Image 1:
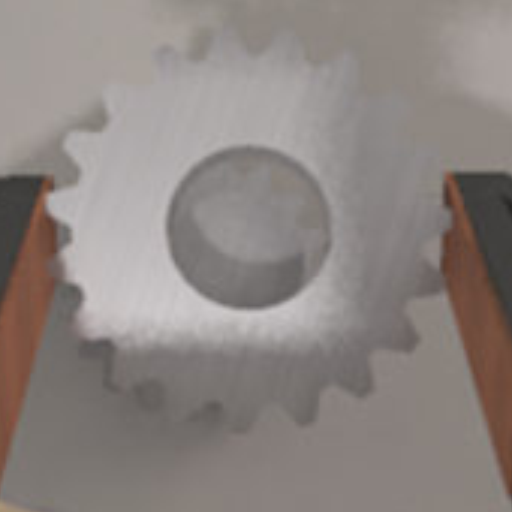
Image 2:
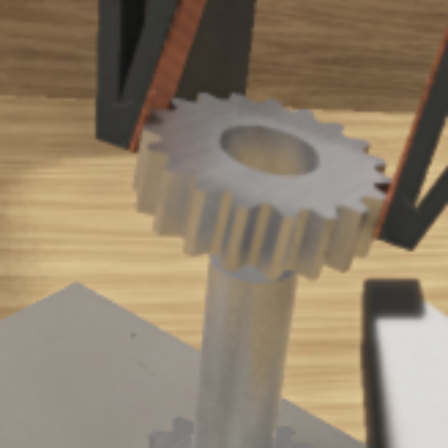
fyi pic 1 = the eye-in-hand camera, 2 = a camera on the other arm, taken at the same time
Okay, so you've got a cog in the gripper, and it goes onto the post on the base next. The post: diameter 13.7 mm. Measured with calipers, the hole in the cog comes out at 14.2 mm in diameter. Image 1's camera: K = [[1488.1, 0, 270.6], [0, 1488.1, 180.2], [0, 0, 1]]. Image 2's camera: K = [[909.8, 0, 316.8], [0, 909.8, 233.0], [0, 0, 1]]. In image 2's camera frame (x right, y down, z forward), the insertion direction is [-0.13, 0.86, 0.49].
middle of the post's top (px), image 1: (235, 261)
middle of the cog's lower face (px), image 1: (249, 235)
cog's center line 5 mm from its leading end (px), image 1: (248, 231)
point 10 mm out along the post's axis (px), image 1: (246, 254)
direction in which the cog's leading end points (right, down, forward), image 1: [-0.01, 0.10, 0.99]
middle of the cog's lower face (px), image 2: (255, 207)
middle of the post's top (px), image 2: (255, 257)
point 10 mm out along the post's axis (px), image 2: (262, 198)
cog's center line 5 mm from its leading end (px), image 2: (263, 177)
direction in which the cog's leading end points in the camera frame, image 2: [-0.25, 0.83, 0.50]
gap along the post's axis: 0.0093 m
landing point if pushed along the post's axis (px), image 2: (249, 262)
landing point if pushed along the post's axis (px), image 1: (238, 242)
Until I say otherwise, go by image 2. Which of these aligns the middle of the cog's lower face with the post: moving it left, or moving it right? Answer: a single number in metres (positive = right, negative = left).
0.0008
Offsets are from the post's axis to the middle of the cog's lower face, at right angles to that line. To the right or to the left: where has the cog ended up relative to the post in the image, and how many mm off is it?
To the left, 0.8 mm
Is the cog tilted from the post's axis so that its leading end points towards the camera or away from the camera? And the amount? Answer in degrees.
away, 1.2°
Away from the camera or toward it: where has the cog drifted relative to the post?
Toward it
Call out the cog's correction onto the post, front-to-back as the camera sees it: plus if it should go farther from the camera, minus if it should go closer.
+1.7 mm
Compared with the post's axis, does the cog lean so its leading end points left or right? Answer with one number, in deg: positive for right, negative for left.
-6.6
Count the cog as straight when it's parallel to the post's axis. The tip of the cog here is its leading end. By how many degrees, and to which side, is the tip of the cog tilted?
6.6° to the left
